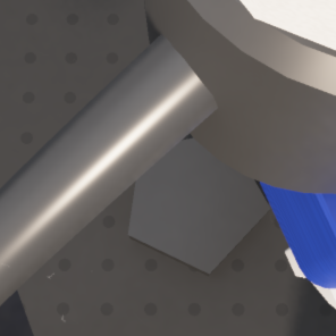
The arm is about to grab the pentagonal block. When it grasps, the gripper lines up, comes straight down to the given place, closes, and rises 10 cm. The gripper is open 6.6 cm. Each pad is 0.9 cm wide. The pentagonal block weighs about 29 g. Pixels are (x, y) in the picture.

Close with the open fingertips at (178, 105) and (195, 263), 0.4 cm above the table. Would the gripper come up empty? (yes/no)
yes
